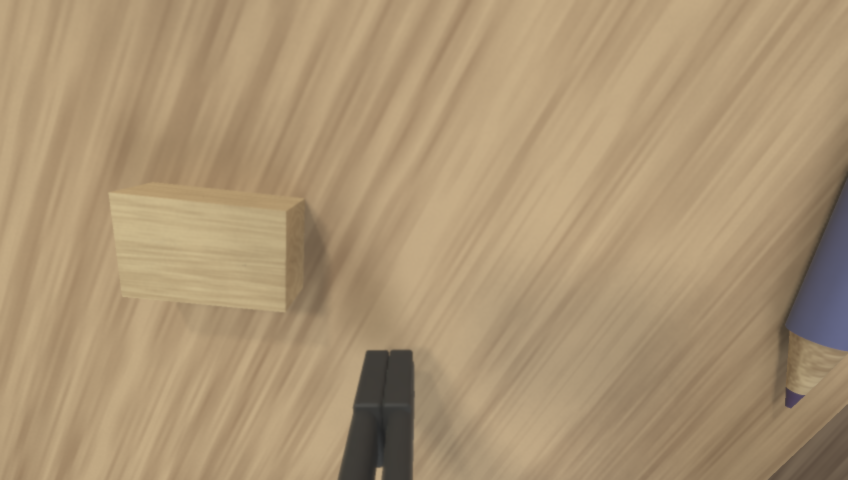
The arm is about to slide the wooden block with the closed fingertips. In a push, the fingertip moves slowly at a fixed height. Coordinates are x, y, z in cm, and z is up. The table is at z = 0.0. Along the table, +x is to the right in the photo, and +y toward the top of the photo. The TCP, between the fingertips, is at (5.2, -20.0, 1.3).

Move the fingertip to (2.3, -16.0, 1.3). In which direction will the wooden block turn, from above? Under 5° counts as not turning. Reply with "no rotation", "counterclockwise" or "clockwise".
counterclockwise
